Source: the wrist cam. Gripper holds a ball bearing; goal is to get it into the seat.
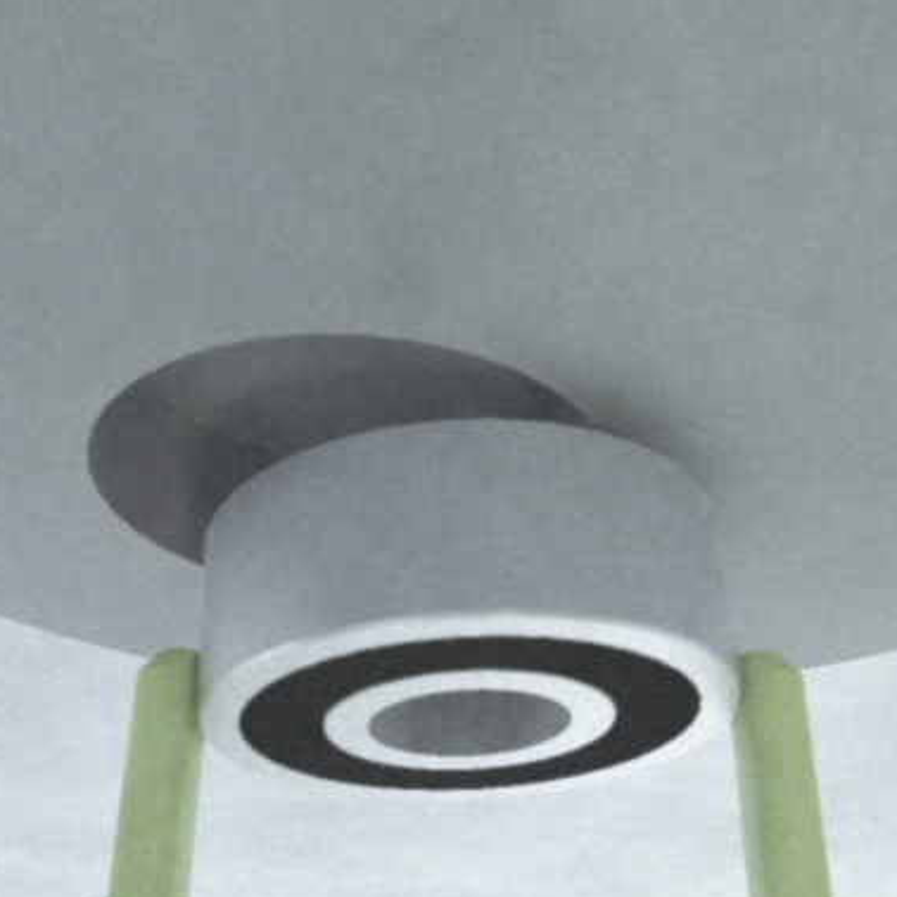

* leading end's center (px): [460, 556]
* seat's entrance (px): [351, 487]
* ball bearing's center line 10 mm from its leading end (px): [466, 674]
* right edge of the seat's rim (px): [609, 494]
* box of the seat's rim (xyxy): [88, 334, 611, 594]
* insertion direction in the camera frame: [0.02, -0.89, 0.46]
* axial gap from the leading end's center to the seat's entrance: 4 mm
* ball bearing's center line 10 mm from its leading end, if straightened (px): [459, 674]
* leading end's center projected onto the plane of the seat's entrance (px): [460, 509]
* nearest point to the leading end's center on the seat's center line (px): [349, 535]
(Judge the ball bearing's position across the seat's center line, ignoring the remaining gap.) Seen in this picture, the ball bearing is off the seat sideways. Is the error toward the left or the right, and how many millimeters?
Toward the right, 9 mm
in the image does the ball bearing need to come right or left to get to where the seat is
left
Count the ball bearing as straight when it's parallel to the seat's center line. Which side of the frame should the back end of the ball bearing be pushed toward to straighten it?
Left
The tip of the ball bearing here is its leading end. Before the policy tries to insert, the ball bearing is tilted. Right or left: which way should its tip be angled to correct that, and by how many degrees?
Right, 3 degrees
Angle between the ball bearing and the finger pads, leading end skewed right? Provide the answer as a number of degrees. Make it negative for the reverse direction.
-3
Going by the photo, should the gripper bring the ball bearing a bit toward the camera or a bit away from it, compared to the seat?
A bit toward the camera, 3 mm.
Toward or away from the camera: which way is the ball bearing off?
Away from the camera
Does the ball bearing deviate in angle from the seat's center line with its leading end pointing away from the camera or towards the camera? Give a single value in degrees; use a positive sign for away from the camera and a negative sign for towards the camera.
1
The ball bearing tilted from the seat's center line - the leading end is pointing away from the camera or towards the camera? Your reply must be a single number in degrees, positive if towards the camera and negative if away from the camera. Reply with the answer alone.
-1
